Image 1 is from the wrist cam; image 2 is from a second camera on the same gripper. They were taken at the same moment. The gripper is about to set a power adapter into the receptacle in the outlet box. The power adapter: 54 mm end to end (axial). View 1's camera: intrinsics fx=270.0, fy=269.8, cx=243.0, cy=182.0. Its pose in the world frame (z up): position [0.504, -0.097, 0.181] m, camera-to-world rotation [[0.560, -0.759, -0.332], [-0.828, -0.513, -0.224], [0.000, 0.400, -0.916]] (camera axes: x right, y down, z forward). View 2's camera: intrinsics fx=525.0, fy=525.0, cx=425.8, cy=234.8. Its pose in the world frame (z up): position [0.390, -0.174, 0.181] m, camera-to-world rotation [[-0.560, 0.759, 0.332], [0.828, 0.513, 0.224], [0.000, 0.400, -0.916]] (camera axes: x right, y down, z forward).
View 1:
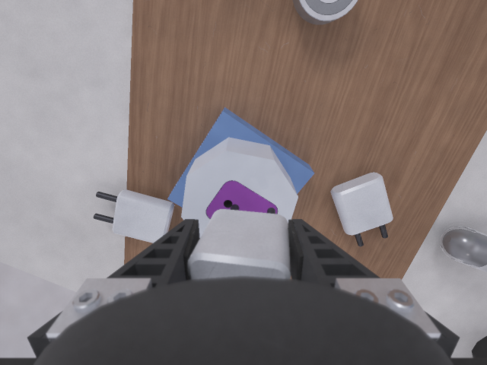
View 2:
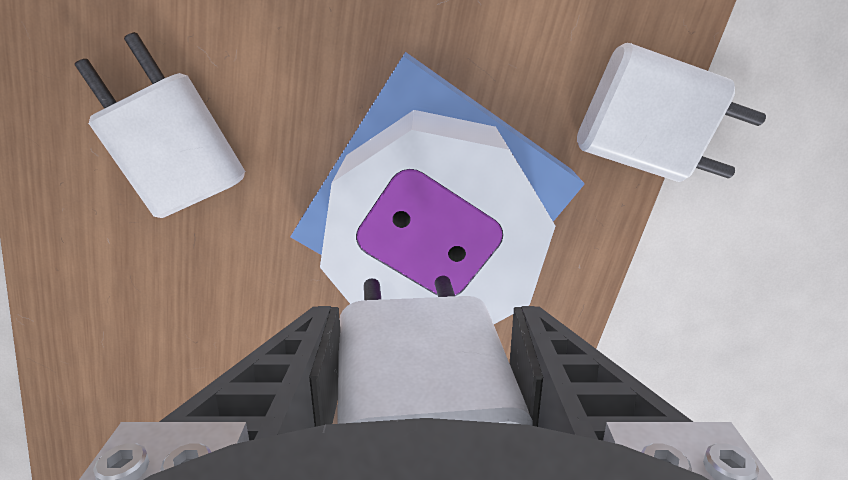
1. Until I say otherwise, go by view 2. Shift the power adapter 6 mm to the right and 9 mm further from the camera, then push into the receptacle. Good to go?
Not yet. That move goes the wrong way. Swing the power adapter's tail end 8° to the left and 4° nearer to the camera, pivoting on its tip. Turn it 32° clockwise, as seen from its tail end. Shift the power adapter 6 mm to the right and 9 mm nearer to the camera. Then push it straight in.
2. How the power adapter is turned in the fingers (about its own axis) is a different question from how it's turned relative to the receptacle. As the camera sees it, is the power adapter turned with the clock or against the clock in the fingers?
with
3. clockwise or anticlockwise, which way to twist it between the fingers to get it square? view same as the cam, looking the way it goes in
anticlockwise
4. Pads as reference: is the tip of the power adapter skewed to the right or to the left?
left
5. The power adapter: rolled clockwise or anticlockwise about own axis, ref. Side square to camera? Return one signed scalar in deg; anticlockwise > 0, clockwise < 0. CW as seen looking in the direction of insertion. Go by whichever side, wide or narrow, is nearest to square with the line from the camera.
-10
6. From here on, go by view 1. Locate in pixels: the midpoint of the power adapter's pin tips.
(253, 209)
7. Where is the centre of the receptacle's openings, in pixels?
(241, 212)
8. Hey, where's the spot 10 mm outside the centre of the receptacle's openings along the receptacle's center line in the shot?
(241, 221)
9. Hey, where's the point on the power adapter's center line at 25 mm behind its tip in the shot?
(247, 233)
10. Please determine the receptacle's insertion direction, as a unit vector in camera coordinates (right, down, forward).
[0.00, -0.40, 0.92]
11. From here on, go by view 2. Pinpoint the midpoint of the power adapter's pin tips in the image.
(407, 282)
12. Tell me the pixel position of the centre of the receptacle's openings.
(429, 236)
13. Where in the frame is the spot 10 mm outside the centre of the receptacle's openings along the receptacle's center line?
(429, 252)
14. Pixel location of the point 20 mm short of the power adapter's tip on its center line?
(415, 328)
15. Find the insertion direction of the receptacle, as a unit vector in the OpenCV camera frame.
[0.00, -0.40, 0.92]
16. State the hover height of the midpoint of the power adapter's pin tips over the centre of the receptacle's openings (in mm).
12
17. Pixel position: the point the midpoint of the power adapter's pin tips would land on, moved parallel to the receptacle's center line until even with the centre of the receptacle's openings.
(408, 263)
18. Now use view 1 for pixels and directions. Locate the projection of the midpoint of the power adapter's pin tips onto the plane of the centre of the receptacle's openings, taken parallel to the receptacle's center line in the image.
(252, 199)
